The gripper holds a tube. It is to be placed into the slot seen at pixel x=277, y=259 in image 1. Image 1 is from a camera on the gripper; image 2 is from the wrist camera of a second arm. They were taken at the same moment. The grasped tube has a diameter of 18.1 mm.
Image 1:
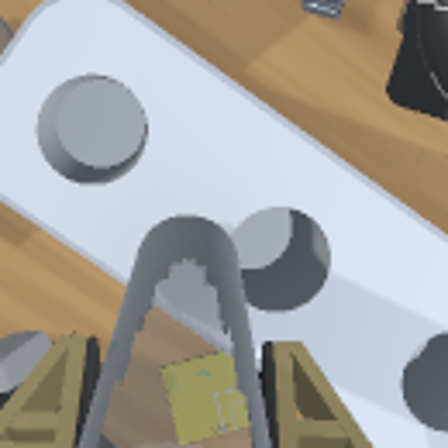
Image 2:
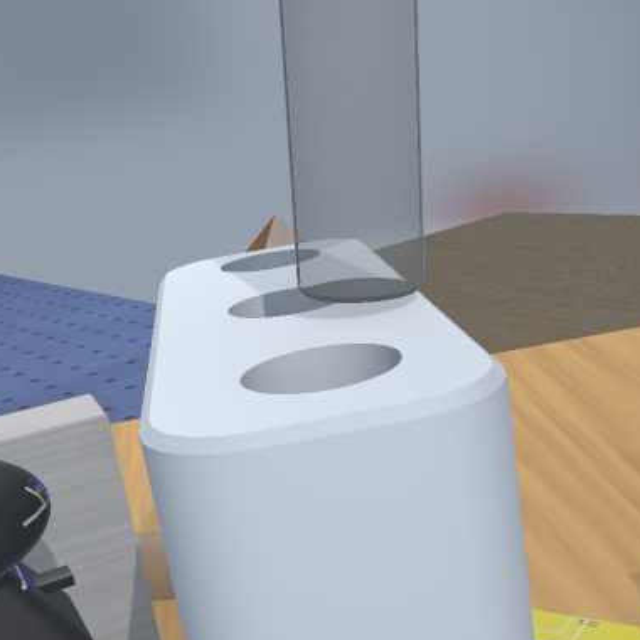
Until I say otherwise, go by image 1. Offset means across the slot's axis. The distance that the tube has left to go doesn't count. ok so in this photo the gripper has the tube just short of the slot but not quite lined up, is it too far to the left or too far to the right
too far to the left
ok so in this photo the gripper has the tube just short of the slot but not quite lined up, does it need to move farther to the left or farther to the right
farther to the right
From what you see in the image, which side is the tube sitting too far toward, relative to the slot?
The left
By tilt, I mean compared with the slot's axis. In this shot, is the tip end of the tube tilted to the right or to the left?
It's tilted to the right.
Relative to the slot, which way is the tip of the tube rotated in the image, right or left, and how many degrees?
Right, 4 degrees
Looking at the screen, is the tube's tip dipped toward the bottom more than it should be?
No
